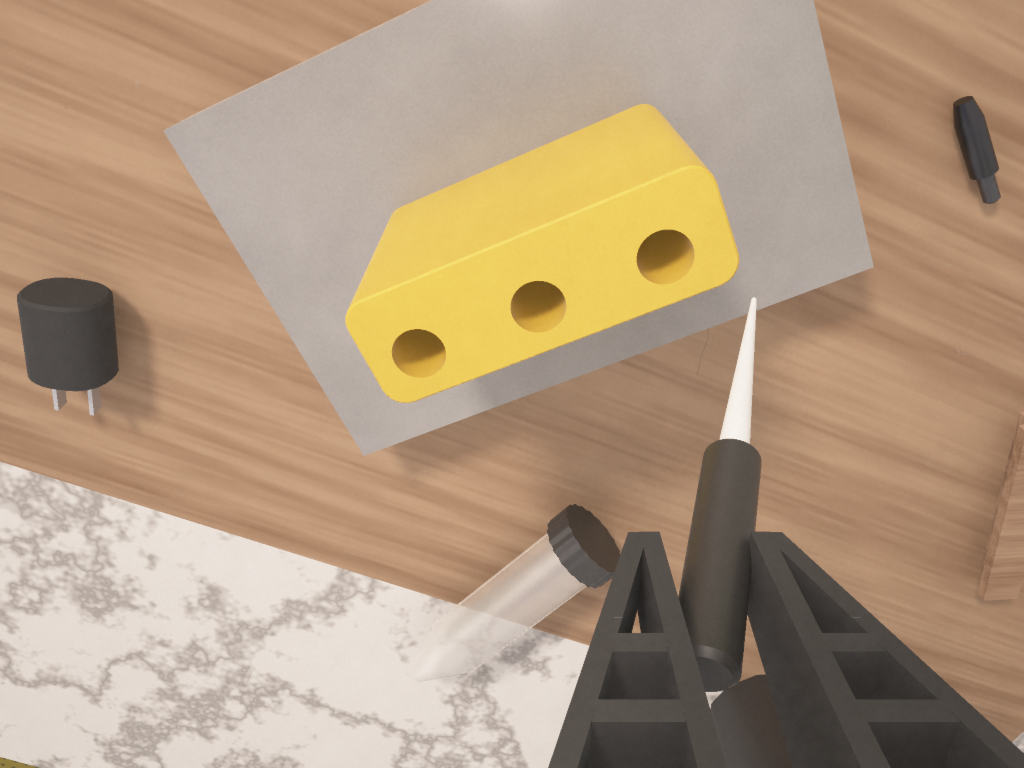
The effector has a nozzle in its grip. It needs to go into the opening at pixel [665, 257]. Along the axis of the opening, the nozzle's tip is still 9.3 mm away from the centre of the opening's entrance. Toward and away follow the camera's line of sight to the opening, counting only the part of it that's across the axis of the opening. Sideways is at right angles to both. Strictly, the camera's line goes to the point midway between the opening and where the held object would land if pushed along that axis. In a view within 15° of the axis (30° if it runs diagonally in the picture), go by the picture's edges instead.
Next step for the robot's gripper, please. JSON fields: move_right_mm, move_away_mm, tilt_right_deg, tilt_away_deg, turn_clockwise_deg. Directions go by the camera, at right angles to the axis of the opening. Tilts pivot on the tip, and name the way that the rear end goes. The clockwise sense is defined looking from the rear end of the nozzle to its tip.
{"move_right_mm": -11.9, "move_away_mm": -15.3, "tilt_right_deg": 19, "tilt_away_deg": 1, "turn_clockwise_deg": 0}
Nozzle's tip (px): (754, 299)
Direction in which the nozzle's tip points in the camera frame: [0.29, -0.60, 0.75]
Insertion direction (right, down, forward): [0.00, -0.48, 0.88]
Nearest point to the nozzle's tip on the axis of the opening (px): (672, 272)
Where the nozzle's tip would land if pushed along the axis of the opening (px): (743, 284)
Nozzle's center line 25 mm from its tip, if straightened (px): (787, 350)
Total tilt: 19 deg
